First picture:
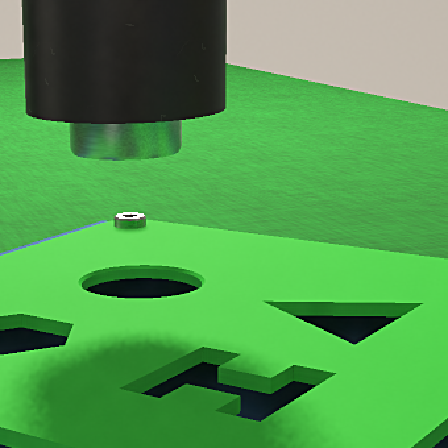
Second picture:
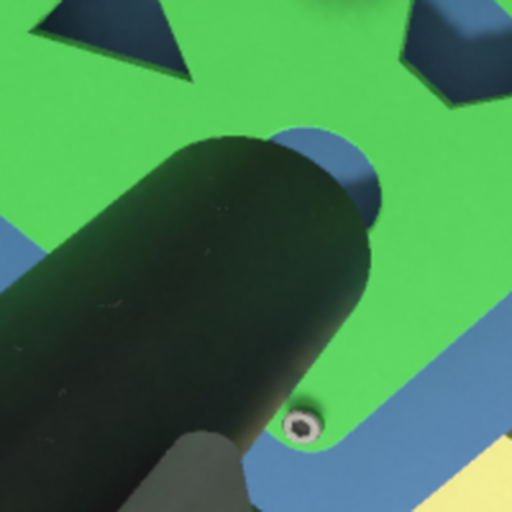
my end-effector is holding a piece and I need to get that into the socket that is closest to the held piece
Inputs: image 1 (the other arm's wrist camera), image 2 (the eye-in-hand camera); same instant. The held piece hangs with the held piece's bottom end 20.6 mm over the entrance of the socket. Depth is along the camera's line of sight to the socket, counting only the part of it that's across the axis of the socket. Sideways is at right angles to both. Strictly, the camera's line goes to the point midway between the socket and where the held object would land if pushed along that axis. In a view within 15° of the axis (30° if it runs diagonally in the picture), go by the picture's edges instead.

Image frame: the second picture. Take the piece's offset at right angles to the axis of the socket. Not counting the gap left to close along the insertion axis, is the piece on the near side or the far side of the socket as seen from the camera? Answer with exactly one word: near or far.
near
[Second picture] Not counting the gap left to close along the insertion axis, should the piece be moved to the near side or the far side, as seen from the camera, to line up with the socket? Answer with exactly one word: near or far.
far
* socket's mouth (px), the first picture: (141, 281)
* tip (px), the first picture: (125, 151)
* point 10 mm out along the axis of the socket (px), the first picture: (140, 216)
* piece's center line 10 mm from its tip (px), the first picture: (124, 81)
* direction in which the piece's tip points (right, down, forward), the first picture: [0.03, 0.96, 0.29]
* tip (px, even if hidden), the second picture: (274, 223)
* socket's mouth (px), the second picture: (314, 189)
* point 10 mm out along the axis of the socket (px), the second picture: (286, 218)
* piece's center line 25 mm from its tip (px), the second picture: (186, 314)
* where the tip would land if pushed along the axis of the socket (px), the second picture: (332, 162)
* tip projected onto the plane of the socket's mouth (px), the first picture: (127, 289)
